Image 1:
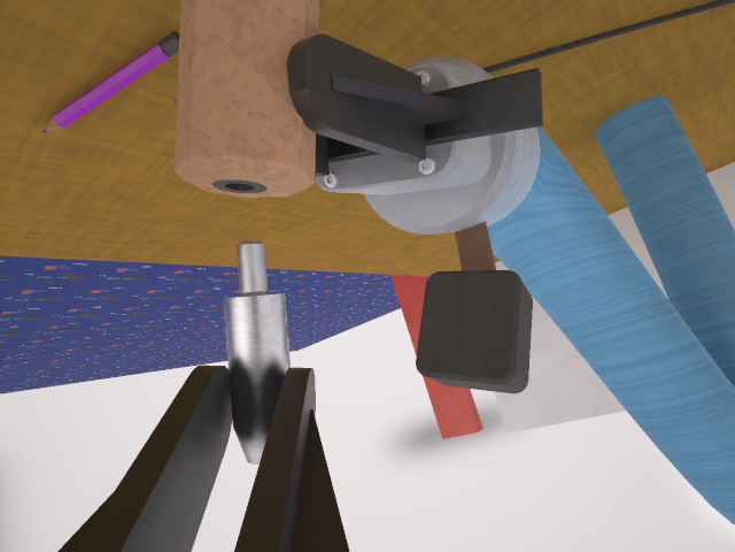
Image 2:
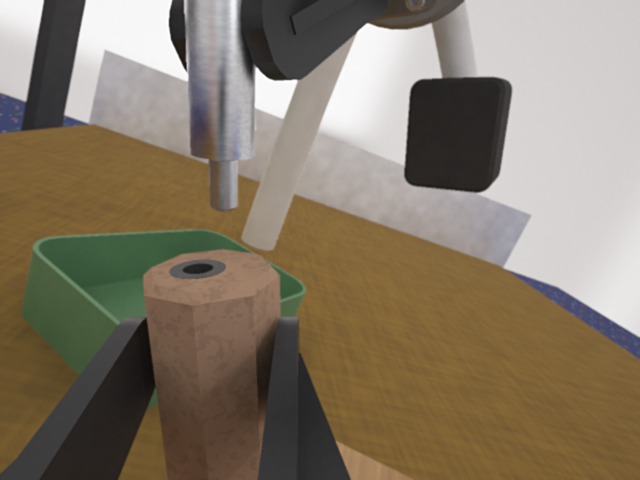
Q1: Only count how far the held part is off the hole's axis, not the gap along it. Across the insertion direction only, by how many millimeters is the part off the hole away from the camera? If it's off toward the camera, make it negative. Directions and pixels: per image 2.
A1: +0.7 mm
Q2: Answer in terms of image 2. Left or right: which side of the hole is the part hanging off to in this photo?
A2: right
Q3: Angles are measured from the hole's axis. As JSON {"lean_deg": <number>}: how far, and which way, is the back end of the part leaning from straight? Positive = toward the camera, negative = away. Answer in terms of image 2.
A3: {"lean_deg": 6}
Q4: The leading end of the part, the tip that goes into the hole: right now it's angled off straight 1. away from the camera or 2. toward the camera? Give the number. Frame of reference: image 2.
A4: 1
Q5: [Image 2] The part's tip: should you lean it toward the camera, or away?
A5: toward
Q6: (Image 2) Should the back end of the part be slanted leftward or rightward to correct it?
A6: It should be slanted leftward.
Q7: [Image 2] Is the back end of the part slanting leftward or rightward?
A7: It slants rightward.
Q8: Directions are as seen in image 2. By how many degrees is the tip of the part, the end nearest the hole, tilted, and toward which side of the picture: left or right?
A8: 3° to the left
